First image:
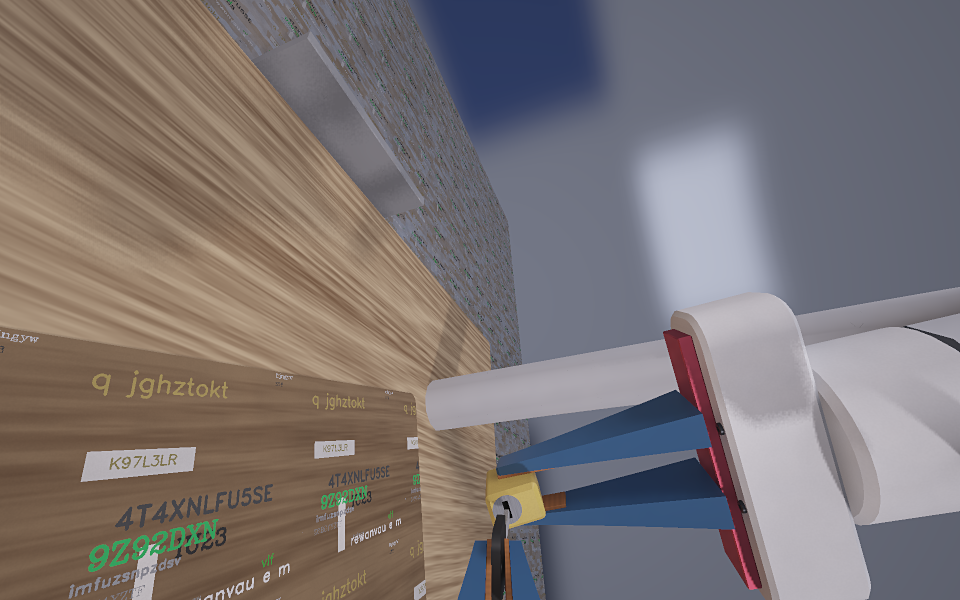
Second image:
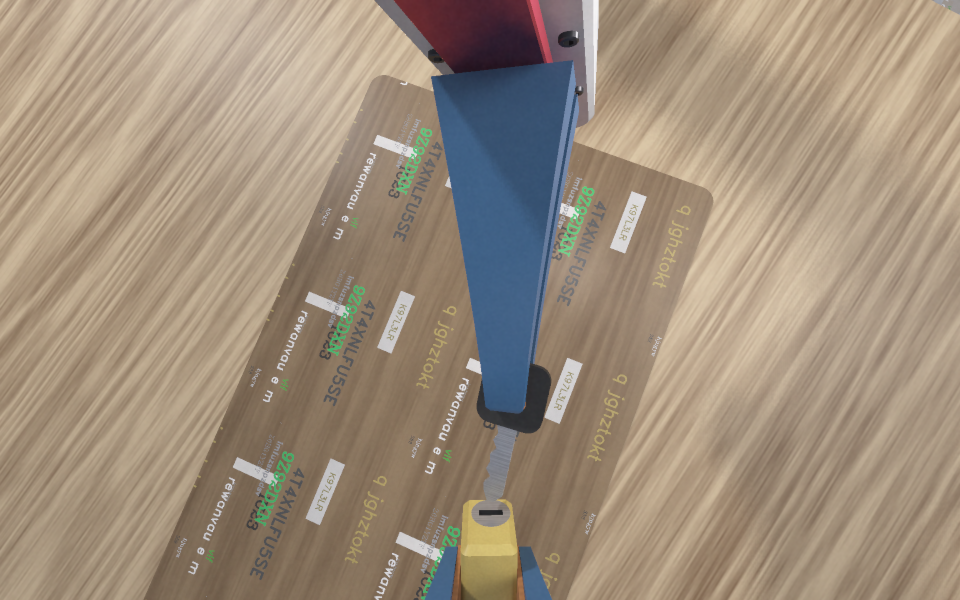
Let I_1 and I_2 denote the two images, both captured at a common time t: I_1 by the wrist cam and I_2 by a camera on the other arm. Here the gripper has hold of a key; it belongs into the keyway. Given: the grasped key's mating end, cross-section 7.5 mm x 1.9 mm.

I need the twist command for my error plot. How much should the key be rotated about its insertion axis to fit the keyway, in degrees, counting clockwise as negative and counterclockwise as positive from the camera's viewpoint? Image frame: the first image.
17°

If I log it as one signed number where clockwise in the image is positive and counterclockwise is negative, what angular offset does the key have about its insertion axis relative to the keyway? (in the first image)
17°

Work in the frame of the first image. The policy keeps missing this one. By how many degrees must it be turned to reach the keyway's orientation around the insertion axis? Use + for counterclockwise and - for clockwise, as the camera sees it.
17°

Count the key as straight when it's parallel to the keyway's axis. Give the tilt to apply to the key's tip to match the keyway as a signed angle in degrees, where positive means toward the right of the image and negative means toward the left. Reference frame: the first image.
-6°

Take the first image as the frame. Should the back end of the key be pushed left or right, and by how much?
Right, 6°

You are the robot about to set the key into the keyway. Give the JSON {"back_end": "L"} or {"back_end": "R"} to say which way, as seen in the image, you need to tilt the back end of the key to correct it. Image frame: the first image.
{"back_end": "R"}

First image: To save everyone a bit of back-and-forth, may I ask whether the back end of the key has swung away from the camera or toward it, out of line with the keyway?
Toward

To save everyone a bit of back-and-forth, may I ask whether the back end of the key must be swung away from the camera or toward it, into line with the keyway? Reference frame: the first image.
Away
